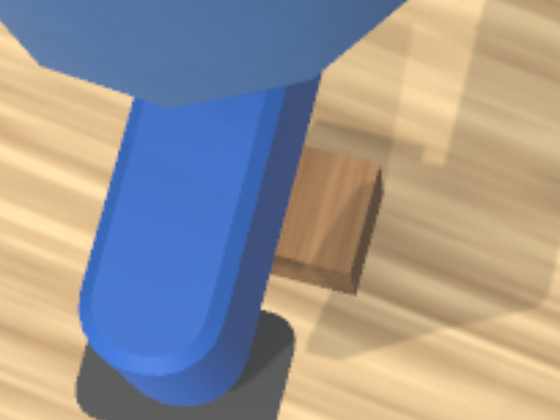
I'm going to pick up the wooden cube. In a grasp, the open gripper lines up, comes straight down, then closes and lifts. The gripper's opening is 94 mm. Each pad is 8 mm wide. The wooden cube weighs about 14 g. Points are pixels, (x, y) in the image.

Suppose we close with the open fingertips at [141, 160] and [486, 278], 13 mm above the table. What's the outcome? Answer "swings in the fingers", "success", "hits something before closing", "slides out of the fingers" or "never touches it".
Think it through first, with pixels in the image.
Way in: clear.
The fingers overlap it by 16 mm from their tips.
Width at the pads: 29 mm
Once gripped, the pads press on it about 5° from head-on.
Weight: about 14 g
Center of mass: [313, 217], 0 mm horizontally from the middle of where it's gripped
The pads can hold that.
Answer: success
